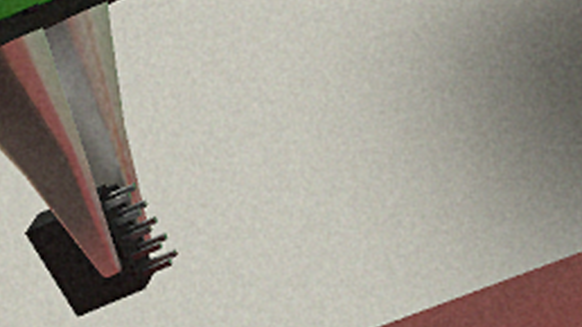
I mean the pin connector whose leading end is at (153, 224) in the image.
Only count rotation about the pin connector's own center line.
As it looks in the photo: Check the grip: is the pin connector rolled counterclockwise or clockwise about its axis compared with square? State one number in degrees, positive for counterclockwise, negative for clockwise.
14
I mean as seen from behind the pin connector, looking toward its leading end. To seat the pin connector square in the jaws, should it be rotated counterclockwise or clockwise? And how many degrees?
14° counterclockwise
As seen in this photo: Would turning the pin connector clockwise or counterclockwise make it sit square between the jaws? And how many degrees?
14° clockwise
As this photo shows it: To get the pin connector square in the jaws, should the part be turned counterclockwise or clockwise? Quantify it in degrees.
14° clockwise
